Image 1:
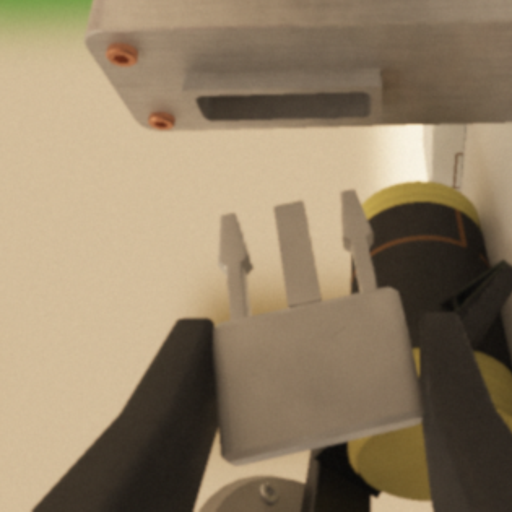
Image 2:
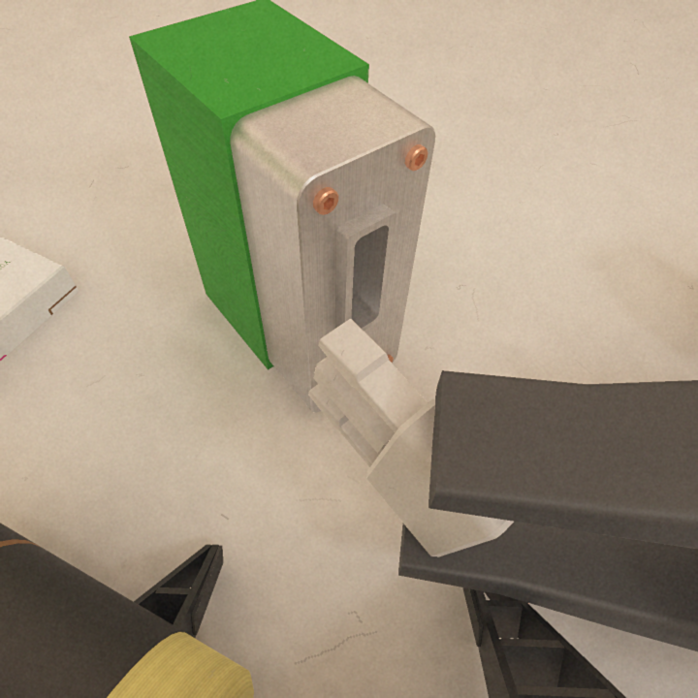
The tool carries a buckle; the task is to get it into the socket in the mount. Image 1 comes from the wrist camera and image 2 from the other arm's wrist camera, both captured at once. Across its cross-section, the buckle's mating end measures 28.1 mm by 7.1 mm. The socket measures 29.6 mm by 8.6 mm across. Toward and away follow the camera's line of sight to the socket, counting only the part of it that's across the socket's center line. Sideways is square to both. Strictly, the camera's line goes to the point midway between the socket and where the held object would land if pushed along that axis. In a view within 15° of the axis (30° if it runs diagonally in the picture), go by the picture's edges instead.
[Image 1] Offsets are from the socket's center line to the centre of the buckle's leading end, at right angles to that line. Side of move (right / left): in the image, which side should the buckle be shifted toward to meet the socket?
Left
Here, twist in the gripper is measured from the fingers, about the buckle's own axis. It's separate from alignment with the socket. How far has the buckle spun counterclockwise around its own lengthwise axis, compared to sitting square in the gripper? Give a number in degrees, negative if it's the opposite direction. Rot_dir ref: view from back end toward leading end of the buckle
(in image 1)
0.3
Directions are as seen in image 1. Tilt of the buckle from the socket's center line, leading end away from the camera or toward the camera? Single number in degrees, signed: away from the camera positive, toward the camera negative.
4.9
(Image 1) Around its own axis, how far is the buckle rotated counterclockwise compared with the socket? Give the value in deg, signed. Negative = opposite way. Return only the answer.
0.0
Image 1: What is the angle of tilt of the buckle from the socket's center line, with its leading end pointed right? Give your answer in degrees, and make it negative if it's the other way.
-10.2
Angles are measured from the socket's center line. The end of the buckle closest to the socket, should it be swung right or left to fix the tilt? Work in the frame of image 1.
It should be swung right.
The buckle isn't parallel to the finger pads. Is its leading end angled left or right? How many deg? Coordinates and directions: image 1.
Left, 10.8°
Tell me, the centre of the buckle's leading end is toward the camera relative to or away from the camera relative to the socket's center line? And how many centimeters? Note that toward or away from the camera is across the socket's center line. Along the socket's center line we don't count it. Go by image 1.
Away, 1.91 cm
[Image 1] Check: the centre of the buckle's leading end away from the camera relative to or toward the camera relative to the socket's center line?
Away
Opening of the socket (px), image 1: (285, 107)
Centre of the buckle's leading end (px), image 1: (290, 209)
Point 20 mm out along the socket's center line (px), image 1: (280, 217)
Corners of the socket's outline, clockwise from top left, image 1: (193, 96), (371, 91), (371, 117), (205, 121)
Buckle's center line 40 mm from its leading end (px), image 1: (327, 439)
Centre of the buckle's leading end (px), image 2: (327, 360)
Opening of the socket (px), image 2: (368, 283)
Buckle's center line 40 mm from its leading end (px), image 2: (476, 530)
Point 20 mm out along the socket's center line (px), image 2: (432, 344)
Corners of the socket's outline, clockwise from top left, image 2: (354, 240), (389, 222), (378, 317), (350, 334)
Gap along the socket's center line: 1.12 cm
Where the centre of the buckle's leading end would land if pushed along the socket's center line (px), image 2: (294, 323)
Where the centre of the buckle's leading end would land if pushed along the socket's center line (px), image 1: (292, 156)
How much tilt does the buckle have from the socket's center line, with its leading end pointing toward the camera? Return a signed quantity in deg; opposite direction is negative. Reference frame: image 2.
11.2
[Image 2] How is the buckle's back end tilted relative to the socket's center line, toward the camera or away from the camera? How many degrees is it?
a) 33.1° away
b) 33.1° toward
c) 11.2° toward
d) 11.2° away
d
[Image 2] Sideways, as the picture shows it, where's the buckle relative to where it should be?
Too far left
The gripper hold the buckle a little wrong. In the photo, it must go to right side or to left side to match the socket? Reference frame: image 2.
Right side
